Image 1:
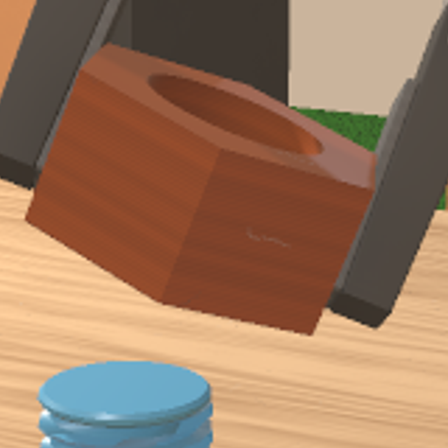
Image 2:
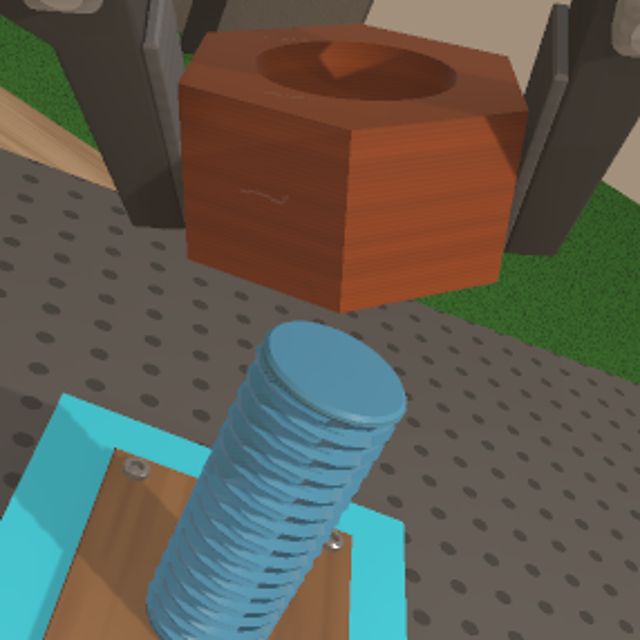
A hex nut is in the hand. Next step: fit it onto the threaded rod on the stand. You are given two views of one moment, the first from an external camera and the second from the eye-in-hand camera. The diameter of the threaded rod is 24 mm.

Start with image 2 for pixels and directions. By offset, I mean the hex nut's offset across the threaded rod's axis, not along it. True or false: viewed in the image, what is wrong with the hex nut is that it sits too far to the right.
False

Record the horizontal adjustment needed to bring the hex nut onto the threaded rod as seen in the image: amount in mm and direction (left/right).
7 mm right

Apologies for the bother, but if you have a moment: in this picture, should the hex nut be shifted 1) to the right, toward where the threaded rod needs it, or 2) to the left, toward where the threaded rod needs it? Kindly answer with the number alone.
1

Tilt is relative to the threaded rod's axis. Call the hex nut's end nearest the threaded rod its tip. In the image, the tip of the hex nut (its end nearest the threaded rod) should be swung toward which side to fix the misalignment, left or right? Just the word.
left

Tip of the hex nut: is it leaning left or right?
Right.
